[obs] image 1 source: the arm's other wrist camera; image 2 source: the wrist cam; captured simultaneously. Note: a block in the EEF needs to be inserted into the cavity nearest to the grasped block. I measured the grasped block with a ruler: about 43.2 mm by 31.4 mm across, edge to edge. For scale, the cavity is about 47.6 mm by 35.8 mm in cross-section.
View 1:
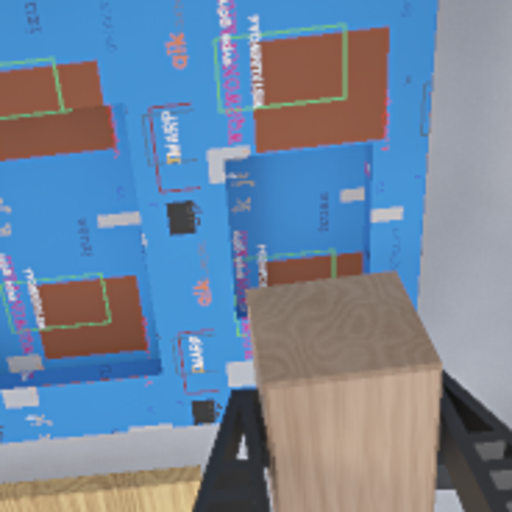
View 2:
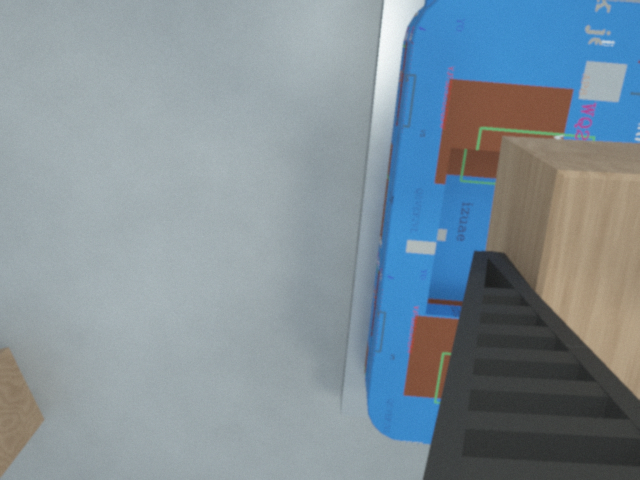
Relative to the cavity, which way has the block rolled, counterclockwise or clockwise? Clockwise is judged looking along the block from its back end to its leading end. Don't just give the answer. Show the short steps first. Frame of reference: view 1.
Across its leading end, its midline runs from [257, 365] to [389, 350]
Matched to the cavity, that would run from [257, 364] to [389, 351]
So it's rolled about 2° counterclockwise
So: counterclockwise
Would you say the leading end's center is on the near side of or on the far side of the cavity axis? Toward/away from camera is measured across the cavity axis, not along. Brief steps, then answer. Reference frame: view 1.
View 1: leading end at [323, 358], cavity at [300, 237]
View 2: leading end at [561, 243], cavity at [503, 240]
Let g be the gap along the axis, d the offset away from view 1's camera, and s the offset to the right in view 1
s ≈ -3.4 mm
In view 1 it looks 27.4 mm out along the axis: 0.52 g + 0.86 d + 0.01 s = 27.4
In view 2 it looks 7.5 mm out along the axis: 0.42 g - 0.77 d - 0.48 s = 7.5
Solving: g = 34.4 mm, d = 11.1 mm
So: far side
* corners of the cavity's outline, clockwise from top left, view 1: [223, 159], [373, 142], [368, 306], [236, 319]
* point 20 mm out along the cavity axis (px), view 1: [314, 279]
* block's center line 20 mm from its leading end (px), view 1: [341, 419]
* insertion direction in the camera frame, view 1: [-0.01, -0.52, 0.85]
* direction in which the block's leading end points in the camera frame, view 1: [-0.01, -0.52, 0.85]
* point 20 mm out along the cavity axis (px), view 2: [525, 268]
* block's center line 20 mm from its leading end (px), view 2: [602, 281]
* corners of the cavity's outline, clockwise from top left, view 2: [450, 147], [589, 159], [551, 324], [425, 314]
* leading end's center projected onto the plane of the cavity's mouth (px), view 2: [514, 199]
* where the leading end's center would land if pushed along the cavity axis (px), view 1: [298, 275]
